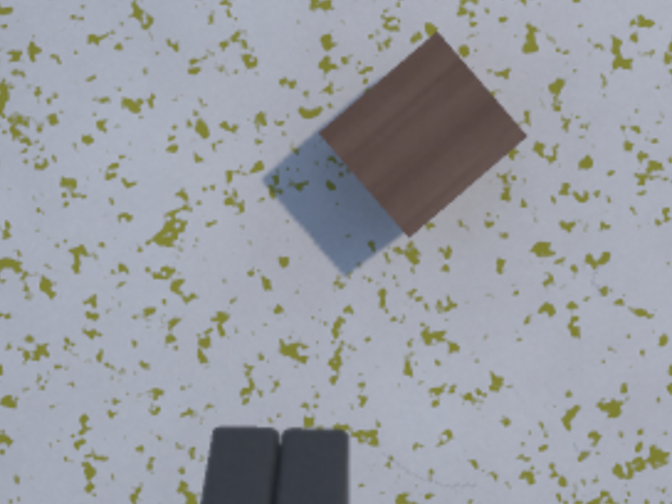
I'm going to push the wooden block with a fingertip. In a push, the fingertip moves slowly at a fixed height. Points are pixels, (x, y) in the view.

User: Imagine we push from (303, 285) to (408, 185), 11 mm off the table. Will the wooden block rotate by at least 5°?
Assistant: Yes
